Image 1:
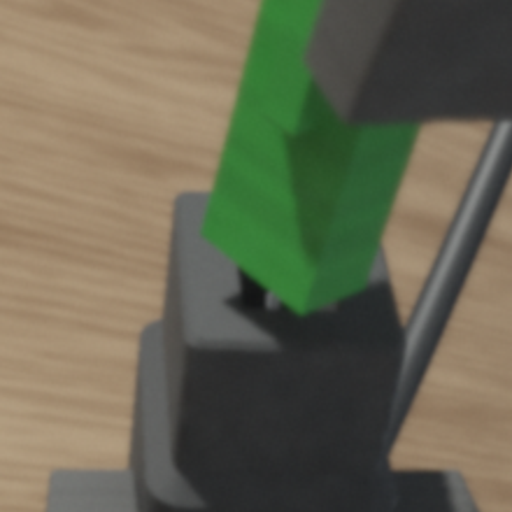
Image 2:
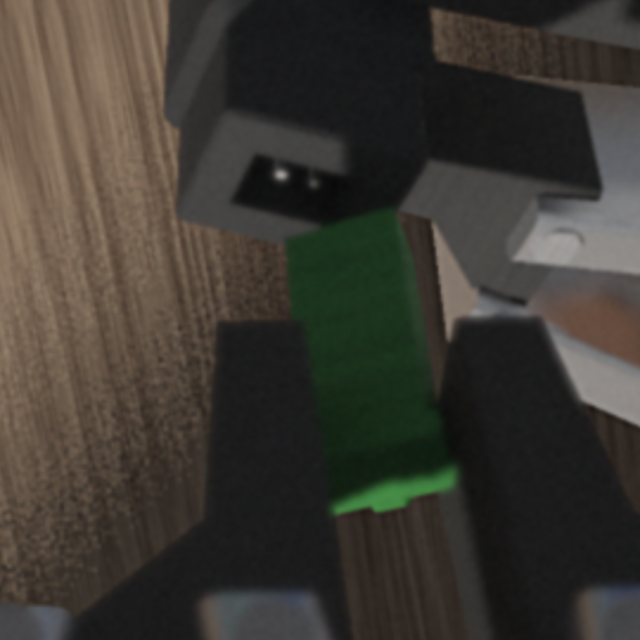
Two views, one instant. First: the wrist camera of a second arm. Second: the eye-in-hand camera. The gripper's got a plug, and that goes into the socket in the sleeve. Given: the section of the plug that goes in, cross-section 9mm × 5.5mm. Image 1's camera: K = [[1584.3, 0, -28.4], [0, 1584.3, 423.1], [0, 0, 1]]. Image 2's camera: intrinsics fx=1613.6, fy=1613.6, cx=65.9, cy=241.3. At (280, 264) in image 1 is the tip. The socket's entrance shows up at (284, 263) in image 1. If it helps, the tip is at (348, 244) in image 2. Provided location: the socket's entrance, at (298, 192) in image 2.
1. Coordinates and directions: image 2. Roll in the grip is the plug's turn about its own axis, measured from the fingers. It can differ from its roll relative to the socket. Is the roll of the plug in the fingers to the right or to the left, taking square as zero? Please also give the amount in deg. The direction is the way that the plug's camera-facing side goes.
left, 22.3°

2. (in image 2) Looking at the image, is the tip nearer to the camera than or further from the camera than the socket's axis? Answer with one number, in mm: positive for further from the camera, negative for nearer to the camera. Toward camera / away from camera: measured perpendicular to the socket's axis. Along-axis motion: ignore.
3

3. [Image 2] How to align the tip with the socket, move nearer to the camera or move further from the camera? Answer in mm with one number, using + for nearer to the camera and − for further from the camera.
3

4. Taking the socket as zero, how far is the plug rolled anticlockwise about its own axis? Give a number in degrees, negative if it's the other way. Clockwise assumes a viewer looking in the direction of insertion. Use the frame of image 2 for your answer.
39.0

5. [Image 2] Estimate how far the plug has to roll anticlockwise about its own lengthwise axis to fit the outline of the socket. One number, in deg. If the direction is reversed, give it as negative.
-39.0

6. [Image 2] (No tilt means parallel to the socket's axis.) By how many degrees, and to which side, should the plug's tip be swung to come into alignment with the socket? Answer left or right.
2.7 degrees, right

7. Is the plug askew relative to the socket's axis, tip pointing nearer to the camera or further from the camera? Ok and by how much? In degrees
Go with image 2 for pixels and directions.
further, 6.0°

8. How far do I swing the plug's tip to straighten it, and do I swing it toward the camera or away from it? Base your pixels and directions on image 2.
6.0°, toward the camera
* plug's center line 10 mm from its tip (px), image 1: (323, 124)
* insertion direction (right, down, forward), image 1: [0.00, 0.75, 0.67]
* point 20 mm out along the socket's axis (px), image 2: (303, 391)
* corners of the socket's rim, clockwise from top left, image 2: (254, 152), (370, 181), (340, 230), (228, 203)
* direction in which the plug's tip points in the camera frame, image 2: [0.04, -0.67, 0.74]
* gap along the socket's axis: 3 mm
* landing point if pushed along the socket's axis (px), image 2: (346, 214)
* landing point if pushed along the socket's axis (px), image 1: (273, 306)
